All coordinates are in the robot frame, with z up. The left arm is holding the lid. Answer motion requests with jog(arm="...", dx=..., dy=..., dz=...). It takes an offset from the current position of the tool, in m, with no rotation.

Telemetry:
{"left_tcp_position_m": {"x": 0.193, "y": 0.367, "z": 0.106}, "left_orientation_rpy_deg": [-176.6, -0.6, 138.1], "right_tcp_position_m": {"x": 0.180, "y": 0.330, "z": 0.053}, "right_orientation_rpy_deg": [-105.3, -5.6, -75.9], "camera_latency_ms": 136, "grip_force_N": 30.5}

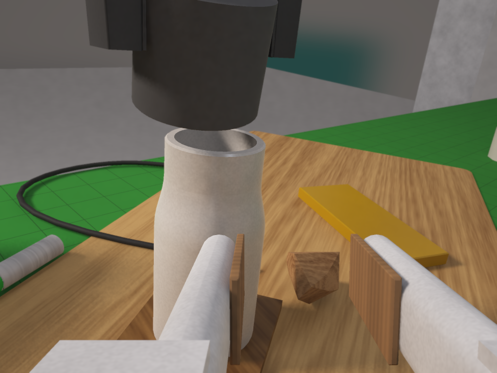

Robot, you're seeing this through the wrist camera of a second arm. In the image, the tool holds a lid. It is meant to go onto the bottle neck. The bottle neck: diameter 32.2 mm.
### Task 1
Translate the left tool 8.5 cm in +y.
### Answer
jog(arm="left", dx=0.000, dy=0.085, dz=0.000)

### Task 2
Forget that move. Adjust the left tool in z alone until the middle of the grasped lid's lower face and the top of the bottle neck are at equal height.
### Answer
jog(arm="left", dx=0.000, dy=0.000, dz=-0.012)

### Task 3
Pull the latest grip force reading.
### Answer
30.5 N
